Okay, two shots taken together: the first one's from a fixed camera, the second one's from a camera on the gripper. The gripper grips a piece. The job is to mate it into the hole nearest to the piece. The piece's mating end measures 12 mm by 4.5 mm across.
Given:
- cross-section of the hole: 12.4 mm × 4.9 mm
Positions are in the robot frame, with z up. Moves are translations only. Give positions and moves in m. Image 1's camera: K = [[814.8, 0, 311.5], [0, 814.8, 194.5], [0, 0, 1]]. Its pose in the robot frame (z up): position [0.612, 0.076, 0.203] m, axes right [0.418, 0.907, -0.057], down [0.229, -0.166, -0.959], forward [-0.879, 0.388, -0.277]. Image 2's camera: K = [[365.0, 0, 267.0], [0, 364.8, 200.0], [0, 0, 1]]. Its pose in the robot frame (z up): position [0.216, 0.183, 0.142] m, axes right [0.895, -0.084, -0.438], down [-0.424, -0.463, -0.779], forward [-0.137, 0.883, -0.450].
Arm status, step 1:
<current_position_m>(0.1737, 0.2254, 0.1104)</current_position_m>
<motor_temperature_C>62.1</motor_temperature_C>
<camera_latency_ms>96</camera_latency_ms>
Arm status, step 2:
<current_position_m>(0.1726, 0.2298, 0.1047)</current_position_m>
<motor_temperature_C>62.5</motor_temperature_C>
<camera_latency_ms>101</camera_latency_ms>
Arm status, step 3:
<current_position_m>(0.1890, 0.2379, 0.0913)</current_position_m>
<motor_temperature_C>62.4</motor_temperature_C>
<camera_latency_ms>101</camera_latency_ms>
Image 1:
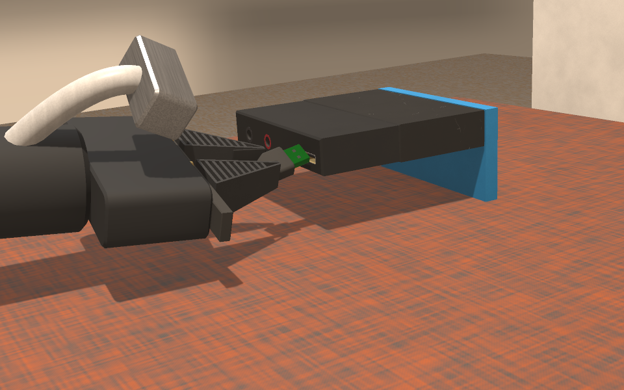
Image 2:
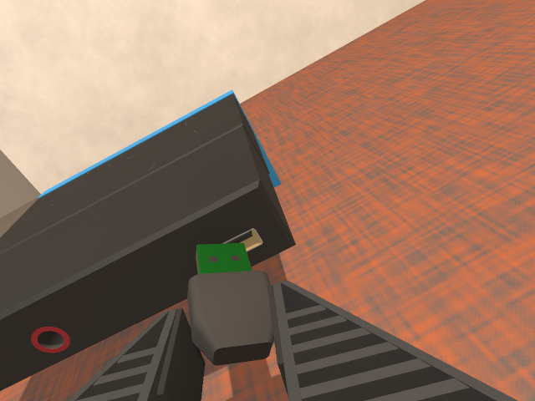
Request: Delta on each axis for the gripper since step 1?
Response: (0.0153, 0.0125, -0.0191)
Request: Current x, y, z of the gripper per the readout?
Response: (0.1890, 0.2379, 0.0913)
